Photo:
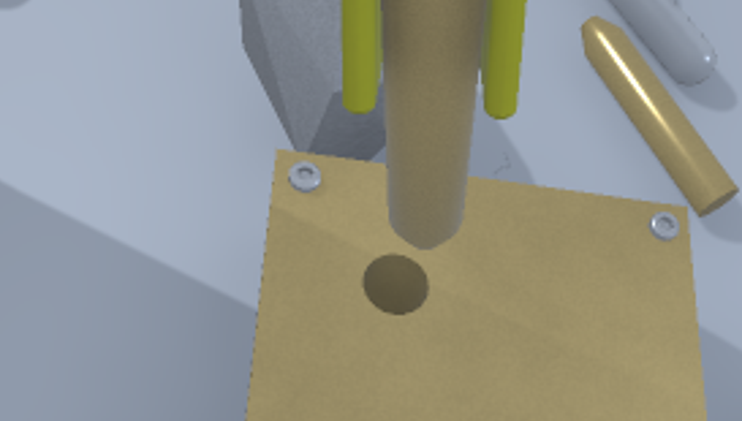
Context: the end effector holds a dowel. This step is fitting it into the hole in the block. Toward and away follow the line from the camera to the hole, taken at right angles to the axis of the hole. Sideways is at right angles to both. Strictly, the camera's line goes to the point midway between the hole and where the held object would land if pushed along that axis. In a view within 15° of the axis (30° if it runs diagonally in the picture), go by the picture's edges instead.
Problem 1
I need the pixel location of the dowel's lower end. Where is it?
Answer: (425, 235)
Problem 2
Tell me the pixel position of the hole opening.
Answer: (396, 284)
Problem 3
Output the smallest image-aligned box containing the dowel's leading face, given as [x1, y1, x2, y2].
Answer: [407, 220, 442, 250]
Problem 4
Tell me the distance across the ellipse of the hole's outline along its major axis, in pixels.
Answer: 67 px
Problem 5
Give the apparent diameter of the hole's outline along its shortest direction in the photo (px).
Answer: 59 px
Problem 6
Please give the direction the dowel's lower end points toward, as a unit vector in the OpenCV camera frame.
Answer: [-0.01, 0.40, 0.91]
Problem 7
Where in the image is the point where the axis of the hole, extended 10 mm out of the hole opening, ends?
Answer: (406, 258)
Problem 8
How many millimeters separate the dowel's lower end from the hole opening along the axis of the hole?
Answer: 24.3 mm
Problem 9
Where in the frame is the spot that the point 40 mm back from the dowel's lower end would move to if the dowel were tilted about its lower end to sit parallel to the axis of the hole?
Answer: (499, 65)
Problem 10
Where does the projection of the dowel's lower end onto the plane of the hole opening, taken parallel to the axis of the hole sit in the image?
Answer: (395, 301)
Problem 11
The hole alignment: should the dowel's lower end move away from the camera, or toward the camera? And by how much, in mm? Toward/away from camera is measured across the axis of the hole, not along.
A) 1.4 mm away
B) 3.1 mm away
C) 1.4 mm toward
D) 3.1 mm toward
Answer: B
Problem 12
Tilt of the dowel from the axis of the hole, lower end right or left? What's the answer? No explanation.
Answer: Right
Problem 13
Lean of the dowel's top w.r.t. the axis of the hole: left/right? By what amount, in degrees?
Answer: Left, 10 degrees
